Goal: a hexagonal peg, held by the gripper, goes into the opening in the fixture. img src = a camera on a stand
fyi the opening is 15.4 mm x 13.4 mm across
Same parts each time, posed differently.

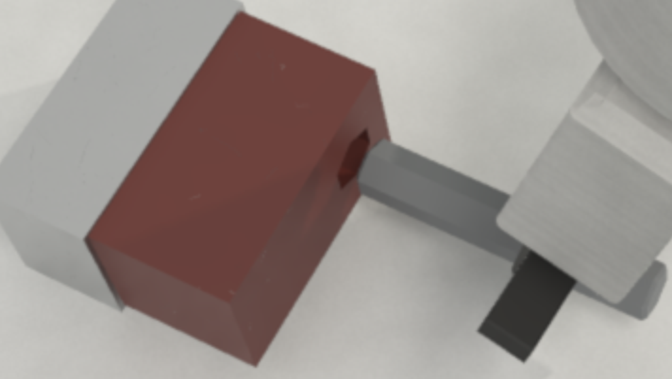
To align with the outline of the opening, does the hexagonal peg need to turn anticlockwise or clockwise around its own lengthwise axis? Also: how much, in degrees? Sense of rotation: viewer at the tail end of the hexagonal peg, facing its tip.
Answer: 0°

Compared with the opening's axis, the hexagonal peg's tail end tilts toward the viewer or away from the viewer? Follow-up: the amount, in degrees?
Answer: 0°
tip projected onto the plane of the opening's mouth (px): [354, 158]
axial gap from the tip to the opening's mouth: 3.8 mm

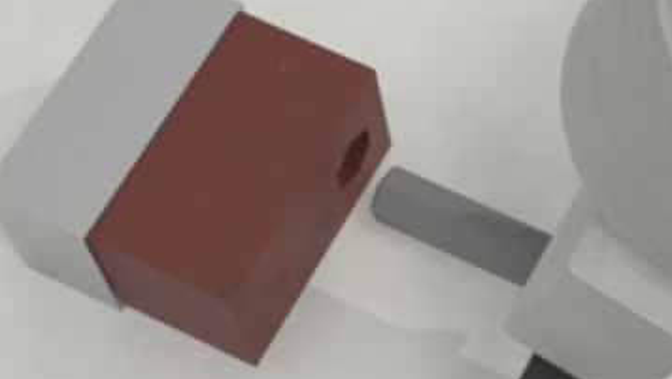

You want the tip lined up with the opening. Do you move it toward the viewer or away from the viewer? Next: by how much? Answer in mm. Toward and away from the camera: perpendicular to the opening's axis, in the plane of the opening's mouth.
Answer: away, 2.4 mm

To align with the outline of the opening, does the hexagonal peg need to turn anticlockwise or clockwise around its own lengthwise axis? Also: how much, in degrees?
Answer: clockwise, 7°

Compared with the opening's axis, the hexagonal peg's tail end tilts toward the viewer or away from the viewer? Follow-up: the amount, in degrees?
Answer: 0°
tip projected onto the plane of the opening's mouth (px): [343, 173]
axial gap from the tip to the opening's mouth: 10.2 mm

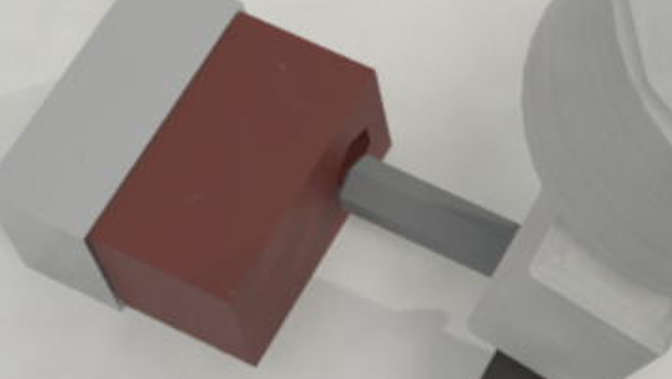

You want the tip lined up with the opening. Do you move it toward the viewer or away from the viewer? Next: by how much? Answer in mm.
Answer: away, 1.2 mm

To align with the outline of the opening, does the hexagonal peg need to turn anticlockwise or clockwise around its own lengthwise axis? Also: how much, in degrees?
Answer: 0°

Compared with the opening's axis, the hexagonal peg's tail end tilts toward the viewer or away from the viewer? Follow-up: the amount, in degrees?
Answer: away, 1°
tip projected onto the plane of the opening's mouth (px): [343, 177]
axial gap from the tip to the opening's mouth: 1.9 mm

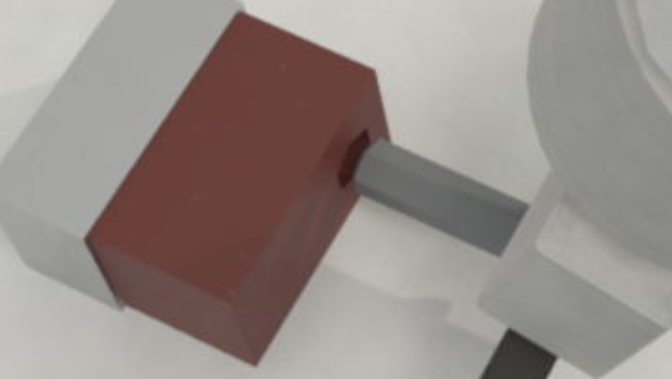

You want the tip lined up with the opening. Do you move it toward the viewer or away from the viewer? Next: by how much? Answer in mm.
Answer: 0.0 mm

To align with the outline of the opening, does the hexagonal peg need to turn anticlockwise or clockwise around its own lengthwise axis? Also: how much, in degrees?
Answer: 0°

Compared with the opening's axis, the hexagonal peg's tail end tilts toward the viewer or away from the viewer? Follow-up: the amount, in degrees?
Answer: 0°
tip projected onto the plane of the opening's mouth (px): [353, 158]
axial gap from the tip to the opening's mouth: 2.9 mm

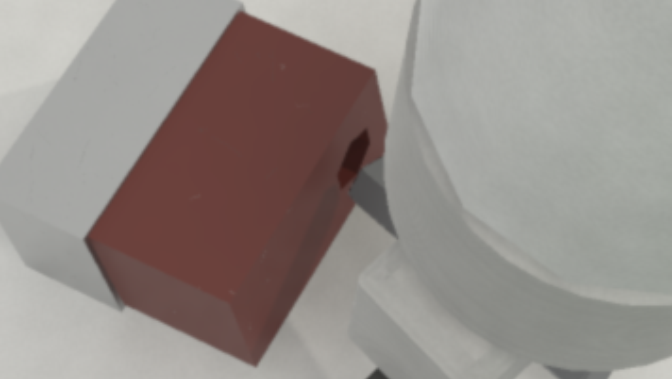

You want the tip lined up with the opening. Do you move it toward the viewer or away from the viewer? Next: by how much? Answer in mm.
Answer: away, 3.7 mm

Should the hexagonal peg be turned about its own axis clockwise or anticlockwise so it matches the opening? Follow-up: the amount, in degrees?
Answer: clockwise, 10°

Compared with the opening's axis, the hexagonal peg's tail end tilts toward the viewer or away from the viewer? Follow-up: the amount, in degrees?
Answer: toward, 12°
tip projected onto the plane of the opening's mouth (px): [344, 167]
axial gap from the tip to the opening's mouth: 6.3 mm

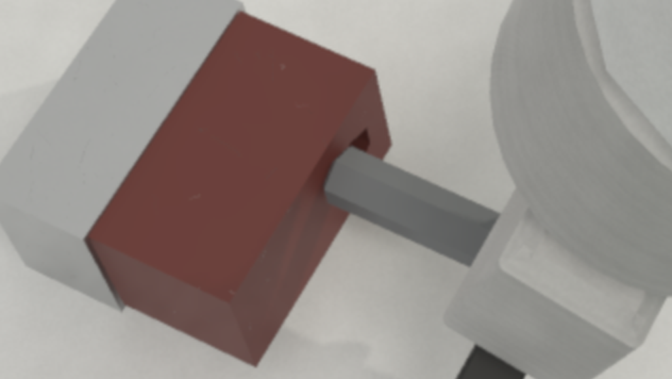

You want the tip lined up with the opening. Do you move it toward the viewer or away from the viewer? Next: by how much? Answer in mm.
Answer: away, 8.2 mm

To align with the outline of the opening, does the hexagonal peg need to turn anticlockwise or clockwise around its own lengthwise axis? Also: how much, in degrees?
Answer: 0°

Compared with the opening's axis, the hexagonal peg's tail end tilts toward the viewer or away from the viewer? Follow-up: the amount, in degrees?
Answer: 0°
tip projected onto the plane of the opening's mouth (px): [334, 172]
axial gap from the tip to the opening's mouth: 0.4 mm

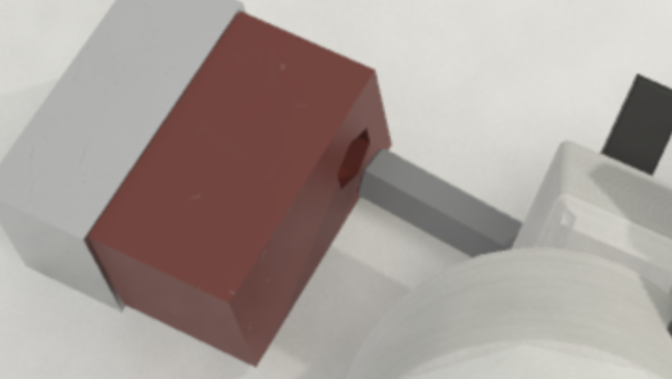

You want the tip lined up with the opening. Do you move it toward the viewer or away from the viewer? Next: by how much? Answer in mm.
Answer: toward, 2.4 mm

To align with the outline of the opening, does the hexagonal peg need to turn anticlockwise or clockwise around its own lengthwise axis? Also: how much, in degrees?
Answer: clockwise, 24°

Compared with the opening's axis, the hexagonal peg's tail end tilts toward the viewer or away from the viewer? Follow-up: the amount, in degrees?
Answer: toward, 1°
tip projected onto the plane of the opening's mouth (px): [355, 164]
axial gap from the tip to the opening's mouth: 4.3 mm

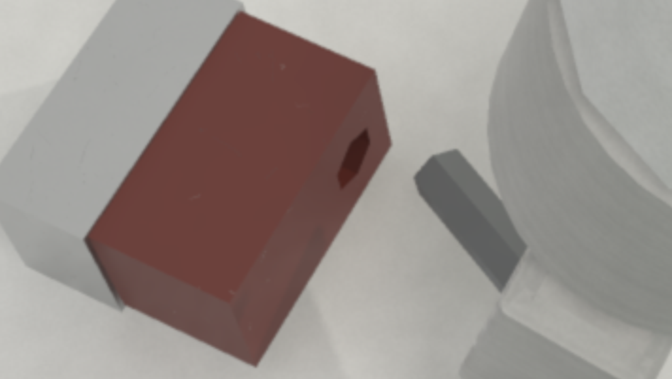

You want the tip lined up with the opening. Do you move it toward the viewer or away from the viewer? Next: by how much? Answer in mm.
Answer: away, 2.6 mm

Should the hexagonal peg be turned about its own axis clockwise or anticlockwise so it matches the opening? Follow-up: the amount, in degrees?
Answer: anticlockwise, 1°

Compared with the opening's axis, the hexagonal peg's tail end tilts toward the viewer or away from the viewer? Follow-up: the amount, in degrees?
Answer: toward, 16°
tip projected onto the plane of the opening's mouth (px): [360, 135]
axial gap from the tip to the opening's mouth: 19.1 mm
